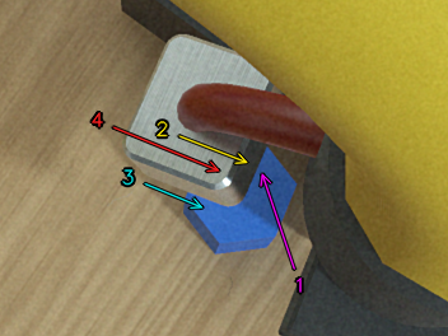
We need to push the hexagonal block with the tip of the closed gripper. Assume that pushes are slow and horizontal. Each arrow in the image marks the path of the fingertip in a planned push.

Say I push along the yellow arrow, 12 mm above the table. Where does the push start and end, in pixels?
From [179, 136] to [246, 162]

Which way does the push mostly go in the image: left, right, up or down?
right

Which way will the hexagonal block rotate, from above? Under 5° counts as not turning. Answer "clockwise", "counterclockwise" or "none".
clockwise
